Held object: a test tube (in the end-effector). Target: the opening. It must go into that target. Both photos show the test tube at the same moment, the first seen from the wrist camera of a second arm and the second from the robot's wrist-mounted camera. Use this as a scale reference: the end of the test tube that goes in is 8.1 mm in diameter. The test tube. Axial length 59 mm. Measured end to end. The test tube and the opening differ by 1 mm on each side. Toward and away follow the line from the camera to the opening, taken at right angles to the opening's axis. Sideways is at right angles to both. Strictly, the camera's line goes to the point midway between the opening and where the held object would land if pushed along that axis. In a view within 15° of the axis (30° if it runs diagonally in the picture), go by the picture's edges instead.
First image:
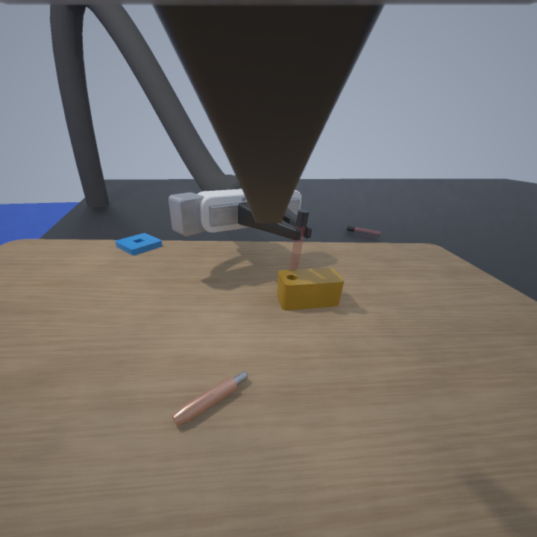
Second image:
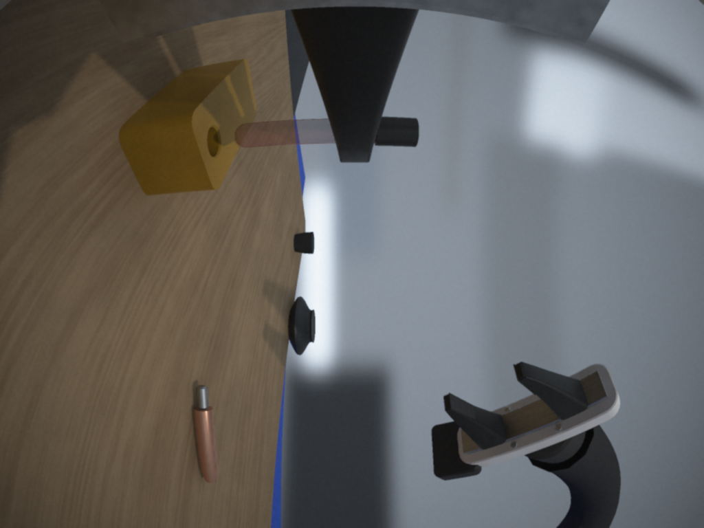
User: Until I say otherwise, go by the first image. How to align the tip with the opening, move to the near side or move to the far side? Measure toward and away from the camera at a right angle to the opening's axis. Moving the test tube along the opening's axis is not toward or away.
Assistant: near side
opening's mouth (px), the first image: x=292, y=277
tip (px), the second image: x=235, y=136
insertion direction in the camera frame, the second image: [-1.00, 0.00, 0.00]
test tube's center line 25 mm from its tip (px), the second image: x=311, y=131
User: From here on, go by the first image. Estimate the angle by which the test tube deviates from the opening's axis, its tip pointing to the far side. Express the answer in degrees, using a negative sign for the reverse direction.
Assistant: 1
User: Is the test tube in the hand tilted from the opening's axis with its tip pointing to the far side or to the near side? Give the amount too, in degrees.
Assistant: 1° to the far side
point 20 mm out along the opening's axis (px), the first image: x=294, y=258
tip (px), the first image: x=293, y=270
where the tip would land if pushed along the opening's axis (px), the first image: x=292, y=276
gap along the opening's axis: 7 mm
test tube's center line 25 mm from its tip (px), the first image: x=297, y=246
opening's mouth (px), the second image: x=214, y=141
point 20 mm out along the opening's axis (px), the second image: x=271, y=136
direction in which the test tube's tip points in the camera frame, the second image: [-1.00, 0.02, -0.05]
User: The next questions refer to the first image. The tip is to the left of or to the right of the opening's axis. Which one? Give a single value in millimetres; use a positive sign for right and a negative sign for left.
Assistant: 1
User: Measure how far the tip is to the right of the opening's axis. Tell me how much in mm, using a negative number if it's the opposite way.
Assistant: 1
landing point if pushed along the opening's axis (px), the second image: x=214, y=138
